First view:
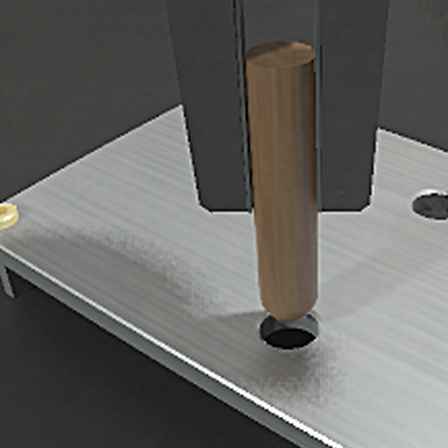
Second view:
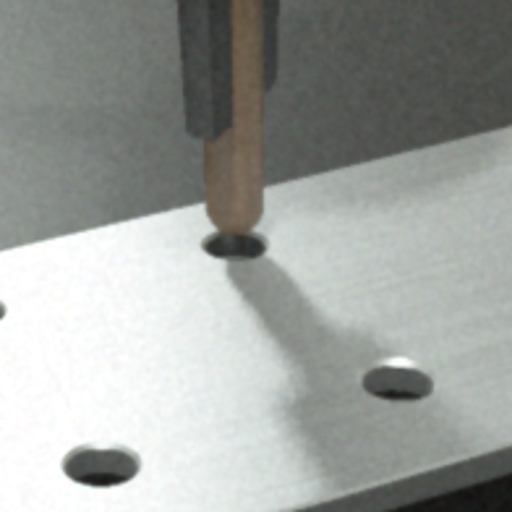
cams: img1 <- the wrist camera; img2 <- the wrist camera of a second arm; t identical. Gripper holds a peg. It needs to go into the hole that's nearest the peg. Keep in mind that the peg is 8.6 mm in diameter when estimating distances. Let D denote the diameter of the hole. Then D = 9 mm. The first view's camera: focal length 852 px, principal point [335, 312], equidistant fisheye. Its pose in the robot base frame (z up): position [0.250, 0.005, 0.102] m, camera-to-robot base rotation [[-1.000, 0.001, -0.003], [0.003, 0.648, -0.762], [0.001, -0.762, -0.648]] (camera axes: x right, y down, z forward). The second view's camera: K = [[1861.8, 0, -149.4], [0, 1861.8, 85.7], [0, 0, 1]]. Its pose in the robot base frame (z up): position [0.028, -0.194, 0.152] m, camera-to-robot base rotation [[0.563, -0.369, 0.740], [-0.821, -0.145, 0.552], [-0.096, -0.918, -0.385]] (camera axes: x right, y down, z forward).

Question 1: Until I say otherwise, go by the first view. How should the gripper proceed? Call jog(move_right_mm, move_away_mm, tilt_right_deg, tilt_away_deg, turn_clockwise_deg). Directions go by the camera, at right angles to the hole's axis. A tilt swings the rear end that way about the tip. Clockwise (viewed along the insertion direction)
jog(-0.1, -0.1, 0, 0, 0)
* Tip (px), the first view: [289, 314]
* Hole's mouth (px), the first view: [289, 325]
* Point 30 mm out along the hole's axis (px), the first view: [281, 150]
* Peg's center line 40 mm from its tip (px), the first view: [280, 63]
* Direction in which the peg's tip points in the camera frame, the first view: [0.00, 0.76, 0.64]
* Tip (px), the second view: [234, 231]
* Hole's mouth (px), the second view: [235, 244]
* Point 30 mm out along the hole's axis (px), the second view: [231, 58]
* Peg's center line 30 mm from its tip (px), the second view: [232, 44]
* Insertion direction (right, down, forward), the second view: [0.10, 0.92, 0.38]
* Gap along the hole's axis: 2.3 mm
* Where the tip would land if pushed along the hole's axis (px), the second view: [235, 245]
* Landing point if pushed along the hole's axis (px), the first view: [290, 325]
